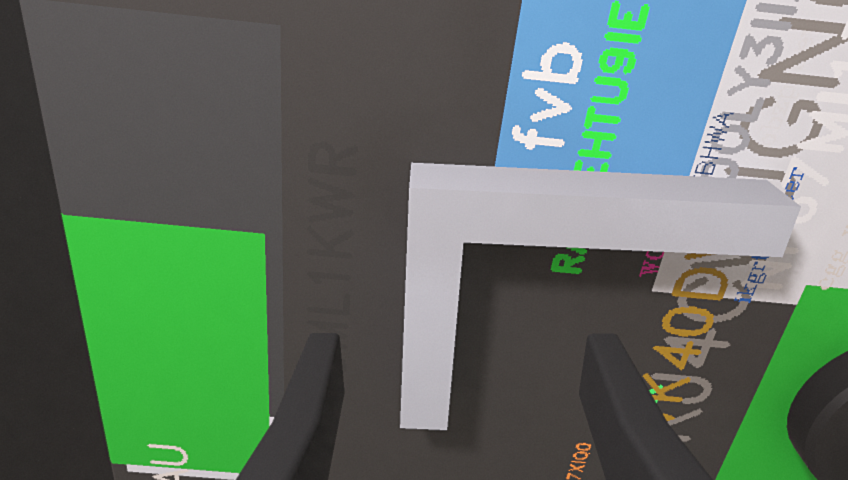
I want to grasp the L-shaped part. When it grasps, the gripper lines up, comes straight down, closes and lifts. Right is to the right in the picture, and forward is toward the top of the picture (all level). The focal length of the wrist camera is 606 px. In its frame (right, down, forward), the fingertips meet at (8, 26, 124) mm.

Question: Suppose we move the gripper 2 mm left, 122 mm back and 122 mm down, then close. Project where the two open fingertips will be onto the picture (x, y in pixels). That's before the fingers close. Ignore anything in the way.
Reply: (387, 400) and (490, 400)

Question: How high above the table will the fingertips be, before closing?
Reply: 13 mm

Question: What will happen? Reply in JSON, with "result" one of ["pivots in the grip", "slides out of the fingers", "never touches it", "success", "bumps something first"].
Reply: {"result": "success"}
